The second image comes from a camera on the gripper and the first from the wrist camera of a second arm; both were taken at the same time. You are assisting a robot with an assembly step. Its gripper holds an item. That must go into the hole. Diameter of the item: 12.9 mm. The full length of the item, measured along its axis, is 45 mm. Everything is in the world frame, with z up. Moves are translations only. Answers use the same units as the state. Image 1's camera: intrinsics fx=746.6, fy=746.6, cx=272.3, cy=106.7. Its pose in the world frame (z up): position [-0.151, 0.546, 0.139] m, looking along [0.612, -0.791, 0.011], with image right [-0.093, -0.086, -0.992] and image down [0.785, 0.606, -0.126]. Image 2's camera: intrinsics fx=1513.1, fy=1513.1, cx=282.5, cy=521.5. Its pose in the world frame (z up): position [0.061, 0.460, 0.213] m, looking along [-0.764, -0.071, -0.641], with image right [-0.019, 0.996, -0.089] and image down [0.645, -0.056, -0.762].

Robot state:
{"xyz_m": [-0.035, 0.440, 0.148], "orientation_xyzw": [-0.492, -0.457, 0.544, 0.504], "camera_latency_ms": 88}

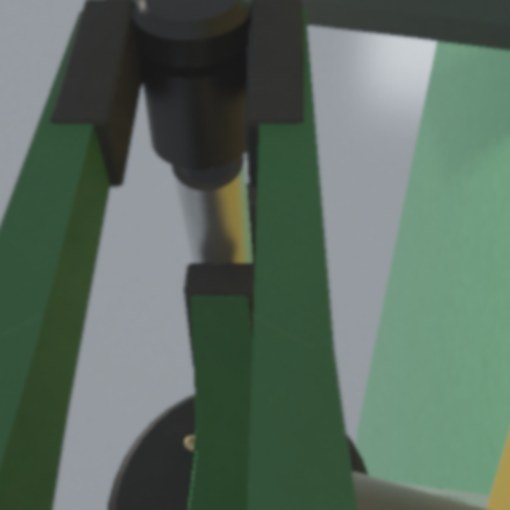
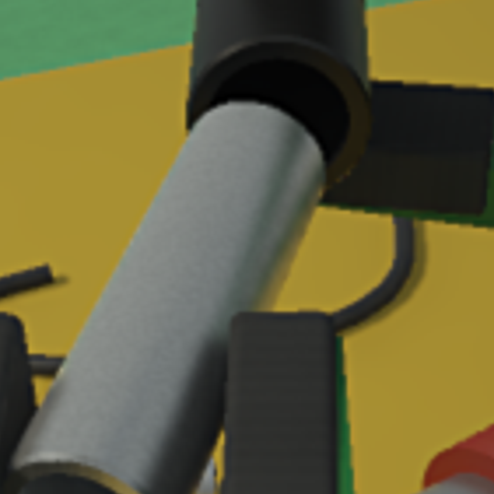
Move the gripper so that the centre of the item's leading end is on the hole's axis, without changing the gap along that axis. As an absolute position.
[-0.035, 0.442, 0.148]
